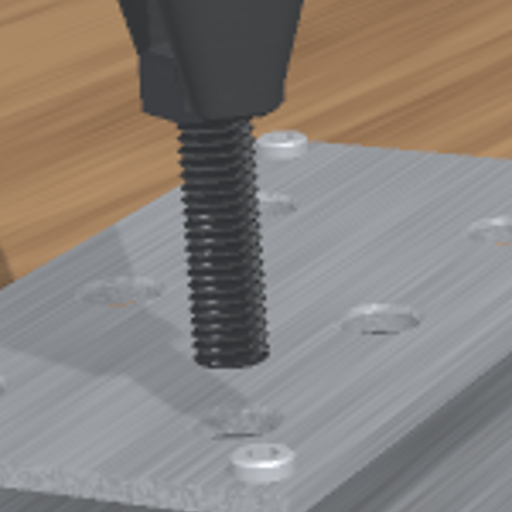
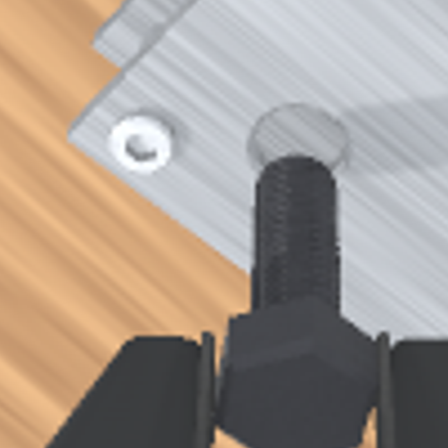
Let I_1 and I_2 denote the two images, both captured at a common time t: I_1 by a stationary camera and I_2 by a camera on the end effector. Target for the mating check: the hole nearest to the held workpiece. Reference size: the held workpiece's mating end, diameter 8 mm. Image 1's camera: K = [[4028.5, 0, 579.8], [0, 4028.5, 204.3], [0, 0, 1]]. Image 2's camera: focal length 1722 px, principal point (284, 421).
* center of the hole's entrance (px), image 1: (235, 420)
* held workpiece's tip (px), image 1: (231, 358)
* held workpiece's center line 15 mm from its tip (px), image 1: (221, 217)
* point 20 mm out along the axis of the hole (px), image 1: (224, 235)
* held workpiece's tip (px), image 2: (296, 187)
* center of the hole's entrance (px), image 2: (299, 149)
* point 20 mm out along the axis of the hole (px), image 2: (289, 270)
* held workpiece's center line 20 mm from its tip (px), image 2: (295, 315)
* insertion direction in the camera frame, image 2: [0.05, -0.66, 0.75]
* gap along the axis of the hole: 6.7 mm
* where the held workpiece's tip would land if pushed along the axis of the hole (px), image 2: (299, 149)
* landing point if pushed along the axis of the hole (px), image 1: (235, 420)

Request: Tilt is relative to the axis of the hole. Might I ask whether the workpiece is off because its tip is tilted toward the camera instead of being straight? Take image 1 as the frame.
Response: Yes

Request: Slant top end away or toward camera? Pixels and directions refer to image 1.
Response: toward

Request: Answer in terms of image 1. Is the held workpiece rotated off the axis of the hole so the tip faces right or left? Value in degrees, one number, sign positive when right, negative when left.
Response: 1
